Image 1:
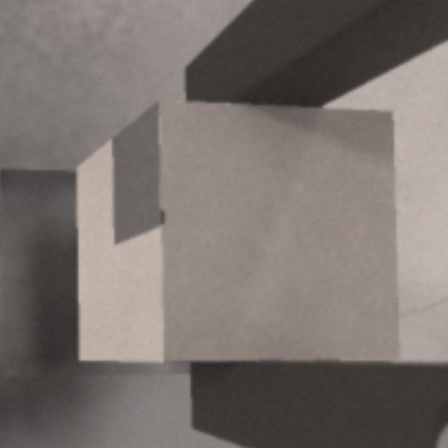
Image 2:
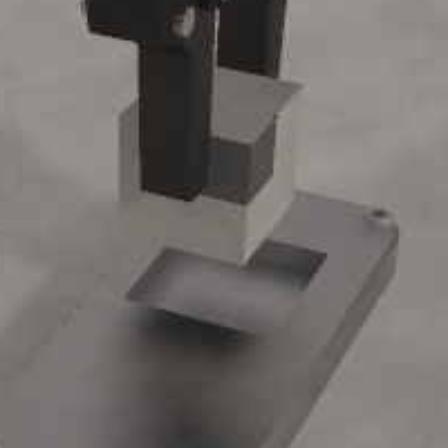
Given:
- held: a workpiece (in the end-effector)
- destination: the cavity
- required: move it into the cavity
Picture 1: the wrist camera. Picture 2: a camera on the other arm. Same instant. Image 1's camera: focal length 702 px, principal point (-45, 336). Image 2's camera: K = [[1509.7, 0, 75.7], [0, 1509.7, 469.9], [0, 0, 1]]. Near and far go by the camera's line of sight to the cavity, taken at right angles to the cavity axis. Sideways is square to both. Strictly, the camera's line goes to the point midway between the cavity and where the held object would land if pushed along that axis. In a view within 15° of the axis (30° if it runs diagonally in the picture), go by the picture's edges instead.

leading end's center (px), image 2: (206, 218)
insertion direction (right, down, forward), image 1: [-0.15, 0.06, 0.99]
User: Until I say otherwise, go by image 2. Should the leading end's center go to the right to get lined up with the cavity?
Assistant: yes
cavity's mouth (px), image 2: (227, 275)
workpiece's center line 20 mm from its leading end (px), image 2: (211, 122)
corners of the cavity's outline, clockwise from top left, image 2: (187, 218), (329, 254), (271, 339), (123, 298)
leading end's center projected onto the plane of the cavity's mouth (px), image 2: (205, 268)
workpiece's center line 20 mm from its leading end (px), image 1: (255, 240)
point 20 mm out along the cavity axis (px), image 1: (161, 247)
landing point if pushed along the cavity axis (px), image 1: (135, 276)
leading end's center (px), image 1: (169, 264)
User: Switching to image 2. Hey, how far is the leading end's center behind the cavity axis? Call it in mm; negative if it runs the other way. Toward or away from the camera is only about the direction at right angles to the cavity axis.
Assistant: 2.4
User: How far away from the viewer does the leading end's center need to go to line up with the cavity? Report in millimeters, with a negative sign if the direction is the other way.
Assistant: -2.4
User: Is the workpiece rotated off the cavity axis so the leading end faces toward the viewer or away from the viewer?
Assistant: toward
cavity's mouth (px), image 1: (102, 272)
